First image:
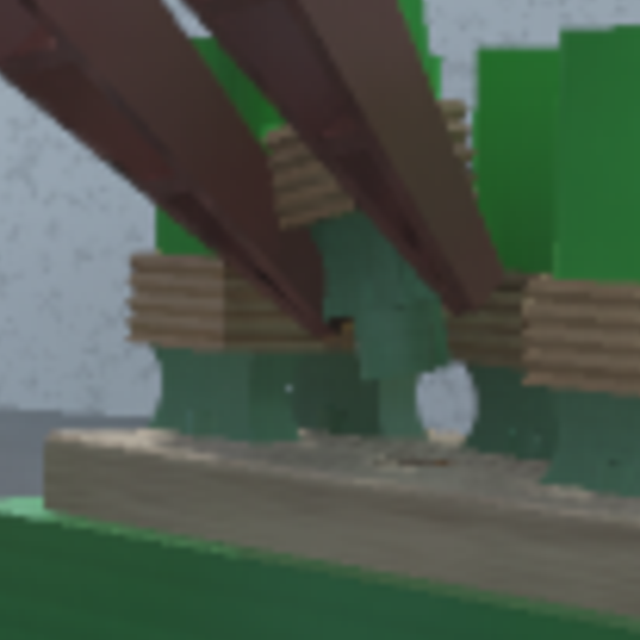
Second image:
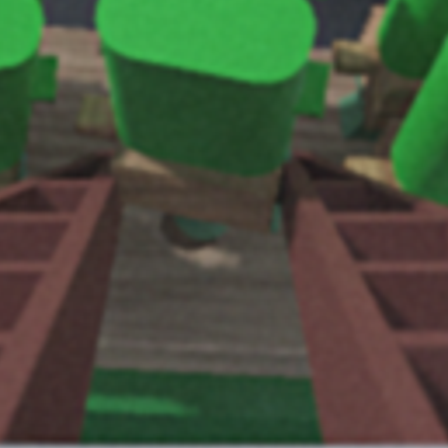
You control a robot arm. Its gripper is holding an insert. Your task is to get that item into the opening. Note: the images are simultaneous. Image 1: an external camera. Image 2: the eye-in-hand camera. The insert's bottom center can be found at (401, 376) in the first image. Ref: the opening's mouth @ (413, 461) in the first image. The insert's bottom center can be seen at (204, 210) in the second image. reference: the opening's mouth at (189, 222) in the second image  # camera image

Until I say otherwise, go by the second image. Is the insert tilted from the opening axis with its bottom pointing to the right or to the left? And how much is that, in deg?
right, 7°

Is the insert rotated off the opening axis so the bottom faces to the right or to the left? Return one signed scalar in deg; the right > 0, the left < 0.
7

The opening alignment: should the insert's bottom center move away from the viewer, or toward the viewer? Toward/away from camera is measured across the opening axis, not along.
away

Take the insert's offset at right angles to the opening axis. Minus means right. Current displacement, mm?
-1.4 mm

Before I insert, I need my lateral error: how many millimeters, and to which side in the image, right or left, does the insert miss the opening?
1.4 mm, right

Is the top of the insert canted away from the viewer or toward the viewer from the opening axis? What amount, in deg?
toward, 8°

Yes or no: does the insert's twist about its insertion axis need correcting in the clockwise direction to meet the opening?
No

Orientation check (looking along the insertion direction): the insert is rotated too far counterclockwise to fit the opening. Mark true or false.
False
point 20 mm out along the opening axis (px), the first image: (420, 283)
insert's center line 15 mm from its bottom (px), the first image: (381, 242)
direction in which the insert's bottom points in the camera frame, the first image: [0.14, 0.99, 0.04]
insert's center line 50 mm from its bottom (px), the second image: (204, 41)
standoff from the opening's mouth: 9.7 mm
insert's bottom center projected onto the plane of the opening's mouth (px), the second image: (193, 240)
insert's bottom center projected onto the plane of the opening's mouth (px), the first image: (398, 462)
